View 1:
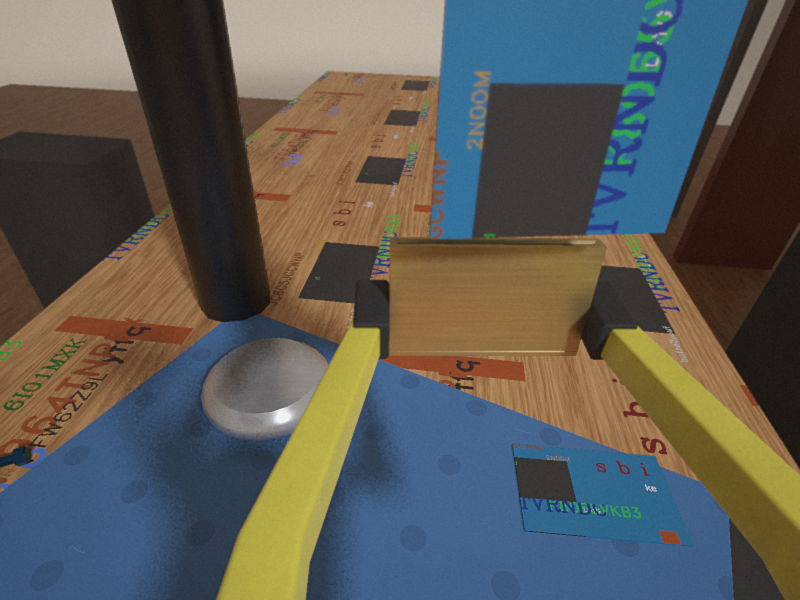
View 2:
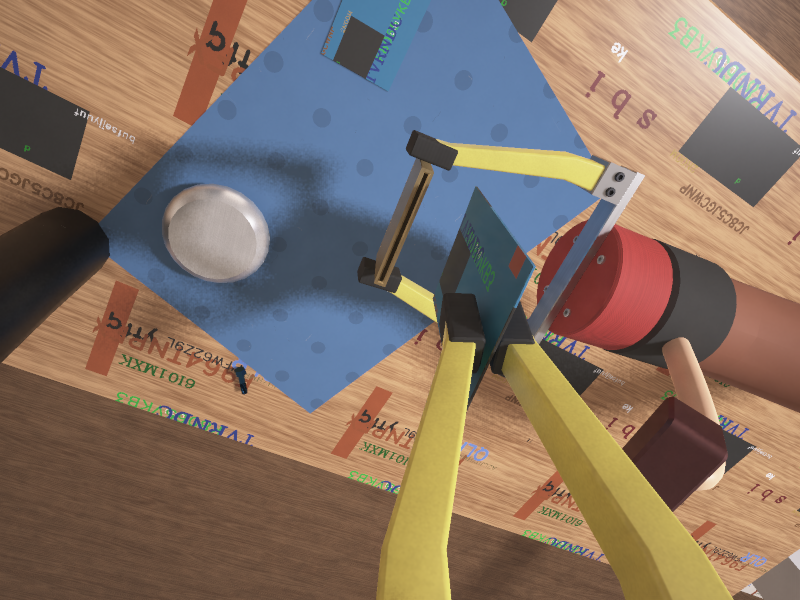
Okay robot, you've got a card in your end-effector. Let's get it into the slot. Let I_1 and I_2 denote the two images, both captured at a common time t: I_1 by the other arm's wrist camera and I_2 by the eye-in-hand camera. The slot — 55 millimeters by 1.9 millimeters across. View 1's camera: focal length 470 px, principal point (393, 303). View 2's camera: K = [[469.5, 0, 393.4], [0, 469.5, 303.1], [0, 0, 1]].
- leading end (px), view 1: (549, 235)
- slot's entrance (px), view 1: (497, 242)
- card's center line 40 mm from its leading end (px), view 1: (594, 27)
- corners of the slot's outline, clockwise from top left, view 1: (399, 239), (593, 241), (595, 244), (399, 242)
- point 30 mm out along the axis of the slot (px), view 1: (514, 128)
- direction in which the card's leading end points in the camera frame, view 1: [-0.02, 0.84, 0.54]
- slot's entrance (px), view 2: (402, 230)
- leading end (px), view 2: (453, 245)
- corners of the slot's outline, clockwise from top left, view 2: (423, 174), (427, 175), (383, 281), (379, 280)
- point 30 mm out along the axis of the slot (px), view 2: (403, 254)
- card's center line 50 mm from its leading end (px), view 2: (472, 295)
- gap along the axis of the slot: 11.6 mm
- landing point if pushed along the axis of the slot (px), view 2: (450, 237)
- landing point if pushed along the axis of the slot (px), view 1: (539, 281)
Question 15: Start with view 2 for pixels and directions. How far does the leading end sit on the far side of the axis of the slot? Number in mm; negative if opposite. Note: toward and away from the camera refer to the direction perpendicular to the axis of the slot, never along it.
7.6
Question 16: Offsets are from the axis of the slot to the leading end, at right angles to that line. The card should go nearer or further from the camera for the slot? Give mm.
Nearer, 7.6 mm.
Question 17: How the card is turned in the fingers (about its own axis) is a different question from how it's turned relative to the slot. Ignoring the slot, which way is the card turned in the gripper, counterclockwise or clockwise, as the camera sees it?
It's turned clockwise in the gripper.
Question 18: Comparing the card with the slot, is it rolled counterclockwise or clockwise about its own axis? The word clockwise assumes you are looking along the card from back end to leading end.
counterclockwise
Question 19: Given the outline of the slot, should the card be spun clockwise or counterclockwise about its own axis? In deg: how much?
clockwise, 5°
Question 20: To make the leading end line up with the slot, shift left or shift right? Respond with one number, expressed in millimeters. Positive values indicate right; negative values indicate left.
-21.2
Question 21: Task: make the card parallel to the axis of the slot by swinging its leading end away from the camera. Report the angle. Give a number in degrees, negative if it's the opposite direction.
0
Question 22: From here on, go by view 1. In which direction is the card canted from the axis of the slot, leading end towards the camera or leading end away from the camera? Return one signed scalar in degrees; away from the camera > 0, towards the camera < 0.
1
